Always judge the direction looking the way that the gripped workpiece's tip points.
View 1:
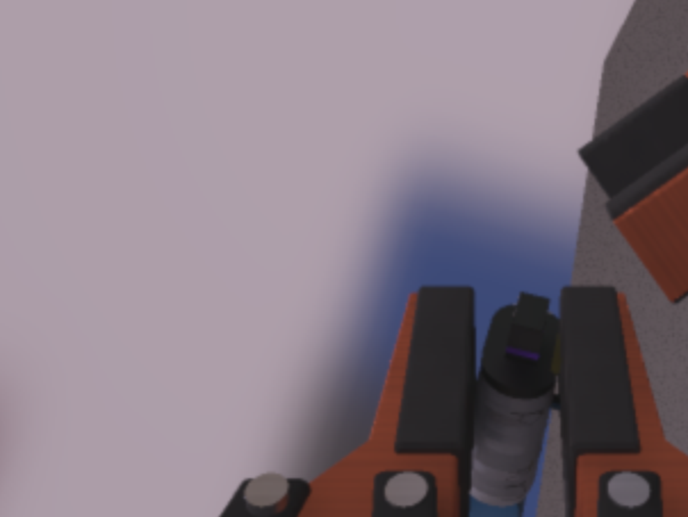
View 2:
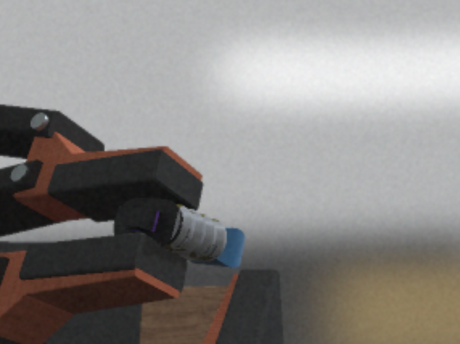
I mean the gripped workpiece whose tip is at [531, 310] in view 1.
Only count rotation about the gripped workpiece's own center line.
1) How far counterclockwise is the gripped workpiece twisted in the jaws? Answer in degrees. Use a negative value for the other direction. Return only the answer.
9
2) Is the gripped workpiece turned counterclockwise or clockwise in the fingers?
Counterclockwise
